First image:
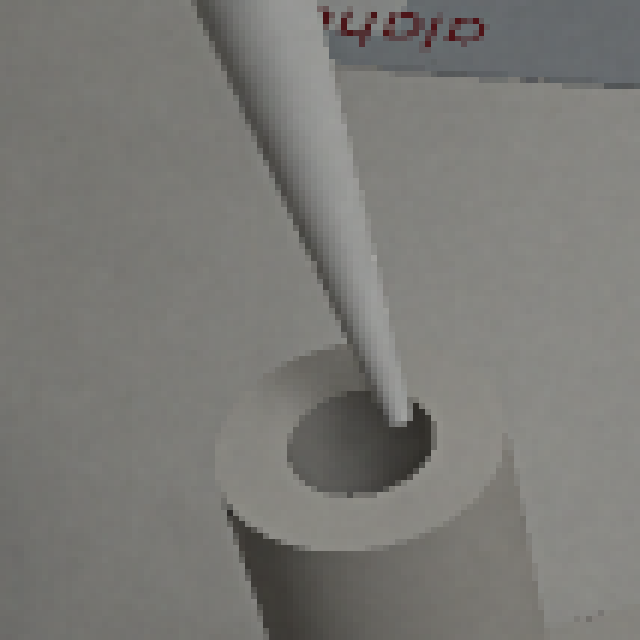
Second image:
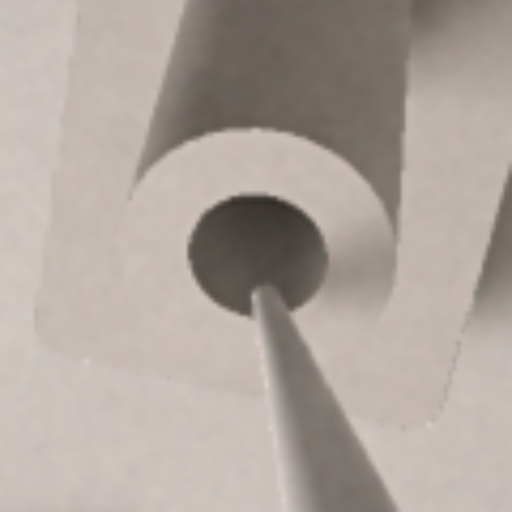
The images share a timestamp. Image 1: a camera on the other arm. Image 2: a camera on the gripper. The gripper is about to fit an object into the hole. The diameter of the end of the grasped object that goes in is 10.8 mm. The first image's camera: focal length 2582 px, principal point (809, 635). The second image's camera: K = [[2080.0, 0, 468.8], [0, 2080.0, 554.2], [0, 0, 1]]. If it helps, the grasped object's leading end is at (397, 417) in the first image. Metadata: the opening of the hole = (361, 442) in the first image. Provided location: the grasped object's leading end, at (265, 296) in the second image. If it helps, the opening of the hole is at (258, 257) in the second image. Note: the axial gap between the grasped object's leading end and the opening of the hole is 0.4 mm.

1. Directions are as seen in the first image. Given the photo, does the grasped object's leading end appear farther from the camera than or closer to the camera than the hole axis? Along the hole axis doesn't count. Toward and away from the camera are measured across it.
farther

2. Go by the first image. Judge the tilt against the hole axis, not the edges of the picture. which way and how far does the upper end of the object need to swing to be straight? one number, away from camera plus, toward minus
-12.9°

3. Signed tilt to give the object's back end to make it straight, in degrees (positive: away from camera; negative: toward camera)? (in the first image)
-12.9°

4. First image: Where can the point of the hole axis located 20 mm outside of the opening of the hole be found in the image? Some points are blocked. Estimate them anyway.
(310, 247)

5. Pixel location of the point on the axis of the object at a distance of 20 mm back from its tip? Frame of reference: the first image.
(321, 192)

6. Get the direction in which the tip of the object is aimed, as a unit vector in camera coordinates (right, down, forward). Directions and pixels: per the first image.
[0.17, 0.76, 0.63]

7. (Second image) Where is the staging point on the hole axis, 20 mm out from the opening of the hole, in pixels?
(235, 388)

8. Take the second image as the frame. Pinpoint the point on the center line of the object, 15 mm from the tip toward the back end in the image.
(296, 388)

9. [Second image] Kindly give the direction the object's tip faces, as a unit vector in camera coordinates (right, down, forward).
[-0.24, -0.56, 0.79]

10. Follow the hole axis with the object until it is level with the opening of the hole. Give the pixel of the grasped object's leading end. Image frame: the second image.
(265, 294)

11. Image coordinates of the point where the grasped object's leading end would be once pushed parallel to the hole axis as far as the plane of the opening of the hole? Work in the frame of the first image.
(398, 421)

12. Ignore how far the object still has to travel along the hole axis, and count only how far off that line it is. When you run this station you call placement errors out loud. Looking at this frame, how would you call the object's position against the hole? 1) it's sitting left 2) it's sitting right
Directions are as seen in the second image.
2

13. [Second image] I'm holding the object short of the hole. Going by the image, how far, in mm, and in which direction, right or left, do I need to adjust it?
1.1 mm, left
